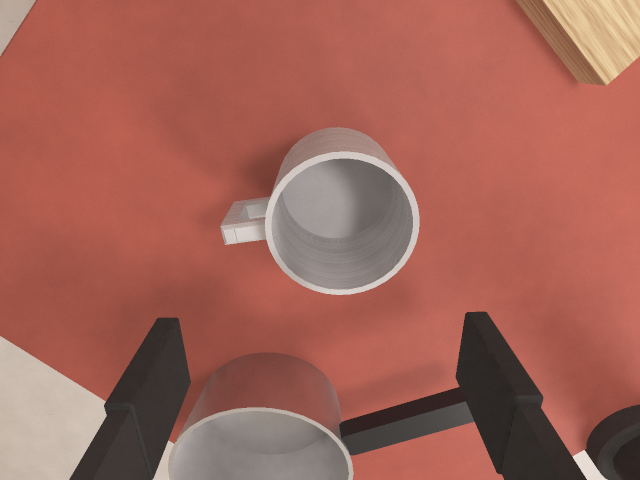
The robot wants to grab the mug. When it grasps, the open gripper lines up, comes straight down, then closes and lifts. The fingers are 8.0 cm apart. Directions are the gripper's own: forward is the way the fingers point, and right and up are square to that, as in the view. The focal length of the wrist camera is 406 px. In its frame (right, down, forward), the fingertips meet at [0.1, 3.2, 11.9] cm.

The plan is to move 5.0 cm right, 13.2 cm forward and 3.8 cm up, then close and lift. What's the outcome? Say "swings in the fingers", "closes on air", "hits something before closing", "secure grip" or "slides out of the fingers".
hits something before closing

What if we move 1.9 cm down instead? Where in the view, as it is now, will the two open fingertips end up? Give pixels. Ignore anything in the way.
[195, 400] and [452, 395]

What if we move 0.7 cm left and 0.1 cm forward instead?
[161, 349] and [433, 344]
